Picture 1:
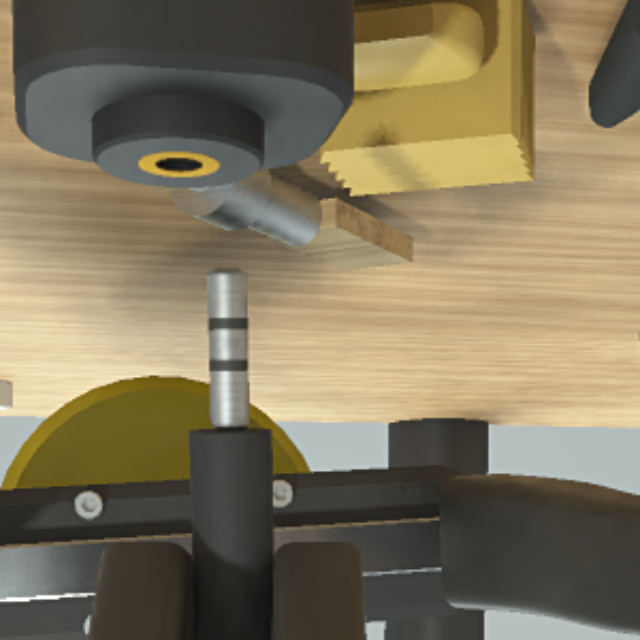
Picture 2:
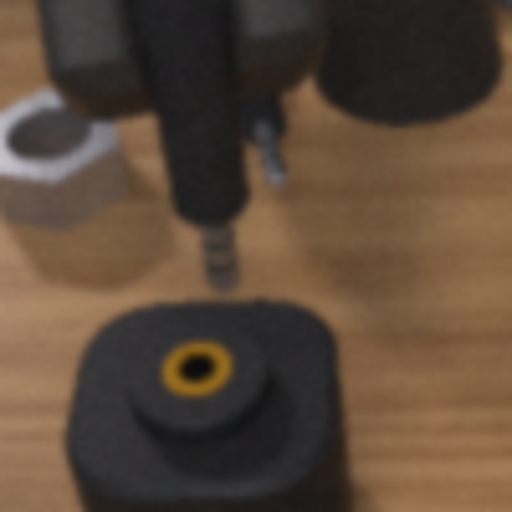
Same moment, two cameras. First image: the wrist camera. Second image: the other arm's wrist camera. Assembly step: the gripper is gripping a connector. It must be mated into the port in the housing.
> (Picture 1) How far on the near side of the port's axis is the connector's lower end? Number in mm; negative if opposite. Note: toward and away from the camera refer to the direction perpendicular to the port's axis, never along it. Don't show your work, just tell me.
2.4
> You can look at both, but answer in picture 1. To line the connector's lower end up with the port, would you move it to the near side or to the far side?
far side
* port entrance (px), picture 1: x=178, y=164
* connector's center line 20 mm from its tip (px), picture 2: x=204, y=155
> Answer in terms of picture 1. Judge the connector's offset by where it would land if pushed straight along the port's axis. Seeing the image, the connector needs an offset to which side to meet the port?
The left
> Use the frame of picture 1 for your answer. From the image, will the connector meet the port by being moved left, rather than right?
Yes
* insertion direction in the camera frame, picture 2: [0.06, 0.76, 0.65]
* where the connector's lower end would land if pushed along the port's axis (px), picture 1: x=226, y=156
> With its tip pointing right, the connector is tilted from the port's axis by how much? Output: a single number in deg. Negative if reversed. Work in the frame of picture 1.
-1
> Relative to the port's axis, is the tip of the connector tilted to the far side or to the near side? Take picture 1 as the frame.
near side
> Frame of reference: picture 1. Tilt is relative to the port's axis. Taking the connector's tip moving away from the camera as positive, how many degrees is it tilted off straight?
-10°
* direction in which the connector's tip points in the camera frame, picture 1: [-0.01, -0.97, -0.24]
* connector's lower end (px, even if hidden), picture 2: x=224, y=282
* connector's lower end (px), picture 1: x=226, y=268
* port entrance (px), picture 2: x=197, y=368
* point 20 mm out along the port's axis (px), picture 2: x=169, y=228
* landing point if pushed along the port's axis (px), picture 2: x=235, y=346
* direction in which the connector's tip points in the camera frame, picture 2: [0.03, 0.64, 0.76]
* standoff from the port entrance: 9.5 mm
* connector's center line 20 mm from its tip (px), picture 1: x=231, y=497
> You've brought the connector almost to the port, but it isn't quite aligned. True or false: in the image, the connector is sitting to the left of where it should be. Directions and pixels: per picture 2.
False
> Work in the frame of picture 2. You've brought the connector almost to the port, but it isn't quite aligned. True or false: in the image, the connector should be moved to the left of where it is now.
True
